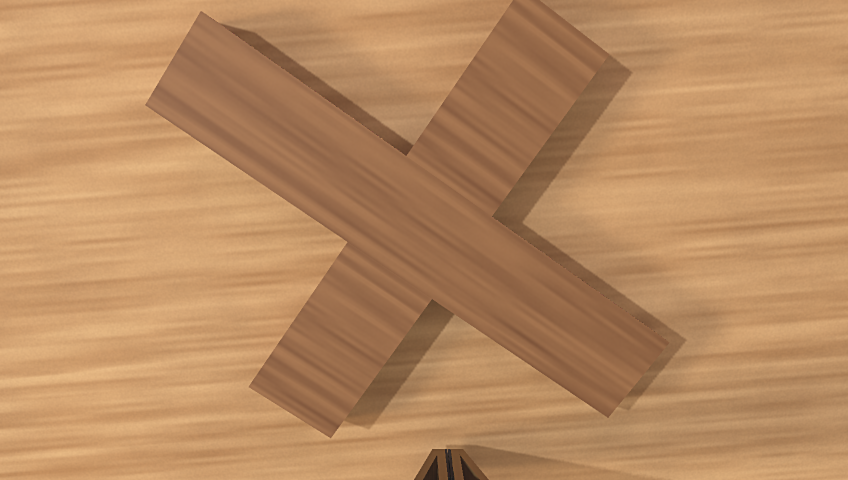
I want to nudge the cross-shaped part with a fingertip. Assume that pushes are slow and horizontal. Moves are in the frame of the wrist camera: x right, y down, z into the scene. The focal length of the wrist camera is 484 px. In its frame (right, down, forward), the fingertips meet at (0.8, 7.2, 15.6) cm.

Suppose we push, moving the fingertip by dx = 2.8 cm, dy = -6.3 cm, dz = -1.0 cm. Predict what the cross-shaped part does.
It slides, and turns counterclockwise by about 20° (seen from above).

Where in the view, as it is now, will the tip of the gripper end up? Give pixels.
(543, 271)

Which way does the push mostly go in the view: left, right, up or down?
up

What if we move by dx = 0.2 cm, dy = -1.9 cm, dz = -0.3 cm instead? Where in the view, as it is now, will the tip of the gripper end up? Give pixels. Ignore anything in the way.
(454, 408)
